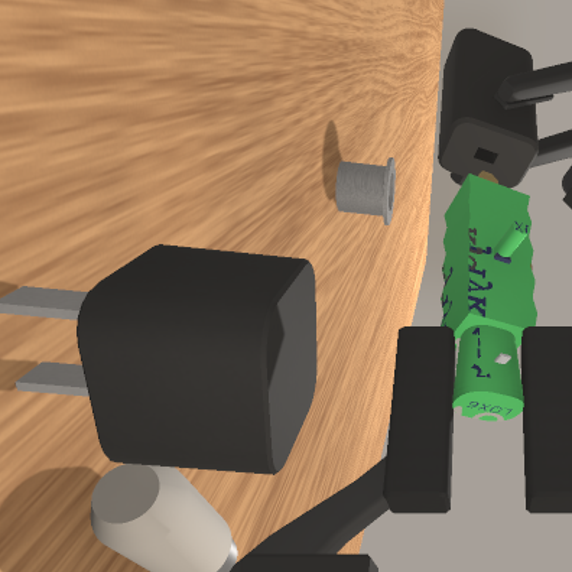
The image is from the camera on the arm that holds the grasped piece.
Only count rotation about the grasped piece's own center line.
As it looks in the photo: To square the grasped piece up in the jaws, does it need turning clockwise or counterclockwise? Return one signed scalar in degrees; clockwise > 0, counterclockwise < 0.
-26
